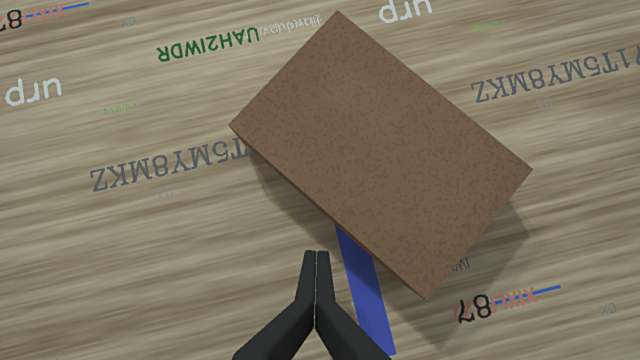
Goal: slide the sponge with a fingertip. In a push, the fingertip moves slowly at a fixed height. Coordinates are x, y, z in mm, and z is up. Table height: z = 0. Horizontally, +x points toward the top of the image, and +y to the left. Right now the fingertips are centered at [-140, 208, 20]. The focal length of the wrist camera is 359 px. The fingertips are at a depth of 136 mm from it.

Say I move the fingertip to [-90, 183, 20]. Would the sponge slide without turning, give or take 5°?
Yes

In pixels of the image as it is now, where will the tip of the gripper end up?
[379, 137]

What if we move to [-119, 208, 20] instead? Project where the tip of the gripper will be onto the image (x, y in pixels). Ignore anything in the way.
[316, 211]

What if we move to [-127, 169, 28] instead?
[424, 232]

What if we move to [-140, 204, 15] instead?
[326, 263]
